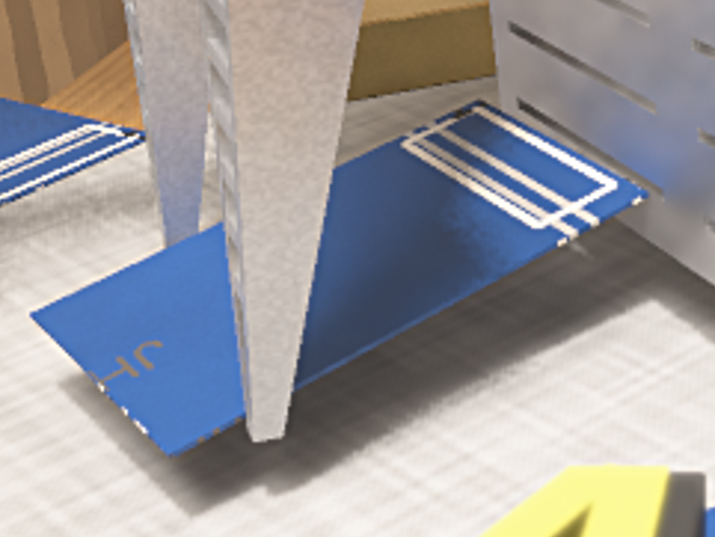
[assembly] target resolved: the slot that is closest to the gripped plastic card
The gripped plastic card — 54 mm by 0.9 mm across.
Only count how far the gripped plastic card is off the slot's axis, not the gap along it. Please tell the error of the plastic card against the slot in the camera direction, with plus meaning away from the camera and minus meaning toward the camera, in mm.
+4 mm
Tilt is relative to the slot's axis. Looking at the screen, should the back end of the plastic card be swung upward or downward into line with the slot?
upward
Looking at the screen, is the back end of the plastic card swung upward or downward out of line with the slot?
downward
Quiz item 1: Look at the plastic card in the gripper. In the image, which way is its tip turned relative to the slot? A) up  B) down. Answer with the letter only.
A
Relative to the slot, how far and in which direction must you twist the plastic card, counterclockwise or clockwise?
Twist it 3° counterclockwise.
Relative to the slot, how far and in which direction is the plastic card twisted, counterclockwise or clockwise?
It's twisted 3° clockwise.
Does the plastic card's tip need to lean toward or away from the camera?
It needs to lean toward the camera.
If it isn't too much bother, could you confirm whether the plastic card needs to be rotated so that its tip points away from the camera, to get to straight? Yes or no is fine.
No
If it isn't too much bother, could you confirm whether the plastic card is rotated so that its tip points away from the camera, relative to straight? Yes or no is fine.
Yes
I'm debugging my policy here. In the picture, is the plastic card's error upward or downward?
Upward
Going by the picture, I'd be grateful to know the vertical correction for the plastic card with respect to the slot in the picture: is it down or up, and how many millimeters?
Down, 2 mm
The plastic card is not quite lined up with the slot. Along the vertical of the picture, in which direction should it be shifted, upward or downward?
Downward
